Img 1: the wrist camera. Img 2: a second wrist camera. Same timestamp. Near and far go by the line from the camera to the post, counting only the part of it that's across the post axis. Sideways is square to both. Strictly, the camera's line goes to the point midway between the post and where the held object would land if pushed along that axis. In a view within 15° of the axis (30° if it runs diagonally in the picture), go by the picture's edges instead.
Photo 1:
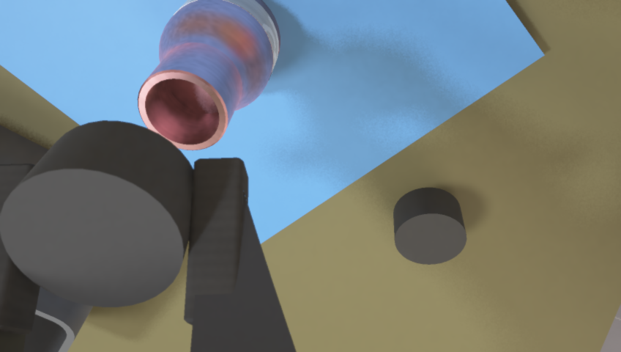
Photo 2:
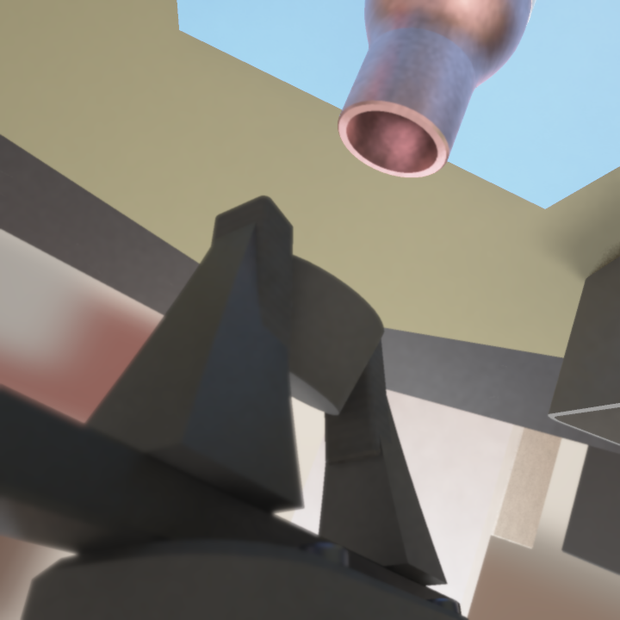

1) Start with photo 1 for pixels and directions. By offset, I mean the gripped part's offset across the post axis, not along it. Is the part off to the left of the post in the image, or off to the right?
It's off to the left.
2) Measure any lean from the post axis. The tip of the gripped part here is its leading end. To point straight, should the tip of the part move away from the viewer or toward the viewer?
toward
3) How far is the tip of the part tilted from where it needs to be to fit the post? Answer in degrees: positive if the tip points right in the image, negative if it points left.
-3°
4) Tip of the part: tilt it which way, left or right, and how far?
3° to the right
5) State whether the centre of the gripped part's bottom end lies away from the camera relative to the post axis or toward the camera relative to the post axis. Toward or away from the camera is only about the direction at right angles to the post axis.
Toward
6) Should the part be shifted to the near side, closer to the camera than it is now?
No
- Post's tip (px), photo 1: (182, 113)
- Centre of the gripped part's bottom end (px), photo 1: (124, 187)
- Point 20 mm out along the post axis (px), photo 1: (150, 164)
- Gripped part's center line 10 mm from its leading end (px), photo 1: (105, 222)
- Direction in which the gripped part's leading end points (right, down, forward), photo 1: [-0.03, -0.53, 0.85]
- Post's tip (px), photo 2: (390, 144)
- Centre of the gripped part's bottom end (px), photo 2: (316, 295)
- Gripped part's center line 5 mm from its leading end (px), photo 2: (301, 319)
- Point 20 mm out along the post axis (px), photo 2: (351, 240)
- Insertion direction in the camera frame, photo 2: [0.37, -0.90, 0.23]
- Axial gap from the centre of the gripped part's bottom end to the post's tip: 30.8 mm
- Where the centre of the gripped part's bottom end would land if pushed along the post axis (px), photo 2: (378, 144)
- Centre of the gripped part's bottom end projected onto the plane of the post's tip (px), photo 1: (180, 102)
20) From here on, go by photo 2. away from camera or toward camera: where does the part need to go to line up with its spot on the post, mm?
toward camera, 1.7 mm
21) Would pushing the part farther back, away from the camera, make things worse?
Yes
